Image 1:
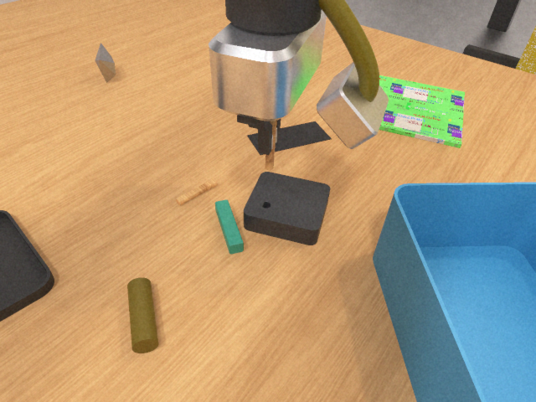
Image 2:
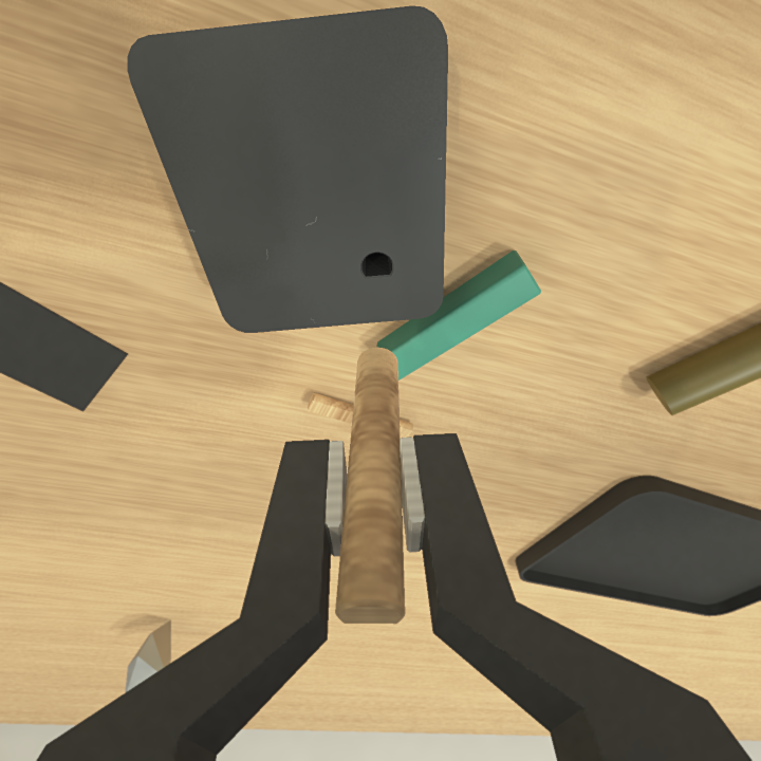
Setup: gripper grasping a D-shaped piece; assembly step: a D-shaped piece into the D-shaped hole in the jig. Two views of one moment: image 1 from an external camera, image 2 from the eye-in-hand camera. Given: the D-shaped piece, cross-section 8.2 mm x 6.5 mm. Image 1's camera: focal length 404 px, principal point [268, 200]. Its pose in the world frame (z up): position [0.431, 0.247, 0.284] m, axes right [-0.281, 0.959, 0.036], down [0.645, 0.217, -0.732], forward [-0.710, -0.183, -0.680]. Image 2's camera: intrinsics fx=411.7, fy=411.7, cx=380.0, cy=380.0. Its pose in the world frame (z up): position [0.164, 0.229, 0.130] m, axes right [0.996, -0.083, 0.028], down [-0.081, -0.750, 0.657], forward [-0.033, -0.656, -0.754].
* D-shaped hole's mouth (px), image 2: [377, 267]

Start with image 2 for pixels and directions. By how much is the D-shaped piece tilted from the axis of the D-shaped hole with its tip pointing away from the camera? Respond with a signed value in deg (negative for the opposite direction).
0.0
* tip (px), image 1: [268, 167]
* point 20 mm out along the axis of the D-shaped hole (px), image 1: [266, 188]

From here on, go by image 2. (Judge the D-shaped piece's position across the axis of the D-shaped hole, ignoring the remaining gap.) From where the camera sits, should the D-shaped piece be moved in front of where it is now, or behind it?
behind

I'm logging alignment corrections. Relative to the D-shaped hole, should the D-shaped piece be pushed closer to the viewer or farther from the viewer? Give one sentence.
It should be pushed farther from the viewer.
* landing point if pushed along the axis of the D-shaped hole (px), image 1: [267, 204]
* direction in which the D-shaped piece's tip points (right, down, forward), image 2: [0.01, -0.66, 0.75]
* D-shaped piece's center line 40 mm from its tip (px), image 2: [371, 553]
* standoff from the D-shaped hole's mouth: 44 mm
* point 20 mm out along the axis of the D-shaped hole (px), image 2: [378, 304]
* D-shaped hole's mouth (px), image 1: [266, 204]
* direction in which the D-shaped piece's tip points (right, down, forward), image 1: [-0.05, 0.76, 0.65]
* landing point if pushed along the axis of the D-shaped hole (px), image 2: [374, 265]
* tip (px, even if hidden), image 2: [377, 362]

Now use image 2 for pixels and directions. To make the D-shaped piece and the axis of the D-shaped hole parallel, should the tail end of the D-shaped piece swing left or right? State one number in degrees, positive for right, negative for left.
2.4

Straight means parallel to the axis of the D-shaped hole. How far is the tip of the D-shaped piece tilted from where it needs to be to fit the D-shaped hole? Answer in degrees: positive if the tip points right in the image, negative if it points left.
+2.4°

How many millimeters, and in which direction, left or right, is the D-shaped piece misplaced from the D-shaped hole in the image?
1 mm, left

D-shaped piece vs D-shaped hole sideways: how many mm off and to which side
1 mm, left
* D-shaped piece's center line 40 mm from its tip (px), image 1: [271, 127]

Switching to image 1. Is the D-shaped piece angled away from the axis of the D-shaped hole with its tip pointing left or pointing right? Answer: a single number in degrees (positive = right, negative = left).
-0.7

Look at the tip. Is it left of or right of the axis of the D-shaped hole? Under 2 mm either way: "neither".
neither

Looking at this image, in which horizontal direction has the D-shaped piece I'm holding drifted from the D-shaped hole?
To the right.

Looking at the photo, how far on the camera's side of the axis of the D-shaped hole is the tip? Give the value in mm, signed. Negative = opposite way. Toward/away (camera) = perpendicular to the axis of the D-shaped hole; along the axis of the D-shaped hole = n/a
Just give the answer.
-1
